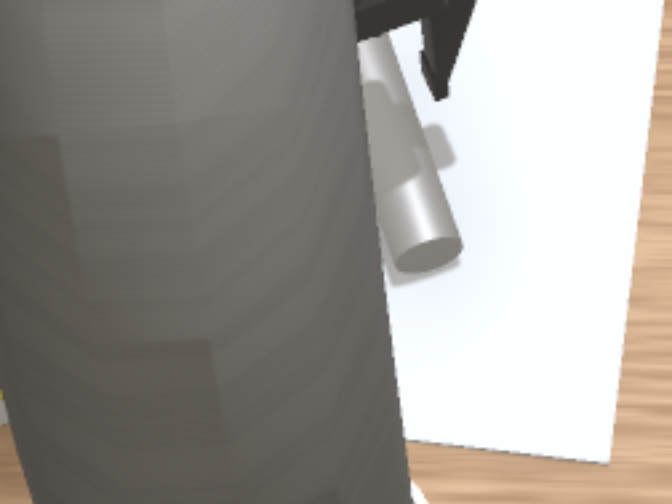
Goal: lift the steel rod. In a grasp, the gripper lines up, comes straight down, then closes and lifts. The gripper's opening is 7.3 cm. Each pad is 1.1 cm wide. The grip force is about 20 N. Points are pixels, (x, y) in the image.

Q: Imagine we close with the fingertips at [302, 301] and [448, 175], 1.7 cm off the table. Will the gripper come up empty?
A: Yes
